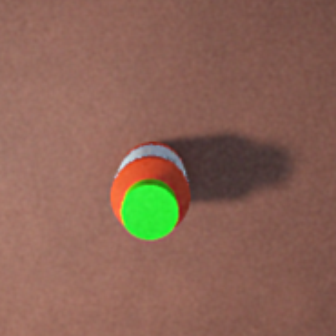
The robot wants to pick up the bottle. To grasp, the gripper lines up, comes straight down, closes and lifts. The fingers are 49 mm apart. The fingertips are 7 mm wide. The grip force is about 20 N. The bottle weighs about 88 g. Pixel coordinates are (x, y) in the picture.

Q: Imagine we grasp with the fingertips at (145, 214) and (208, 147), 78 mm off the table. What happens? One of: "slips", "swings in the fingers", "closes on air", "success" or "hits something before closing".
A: hits something before closing
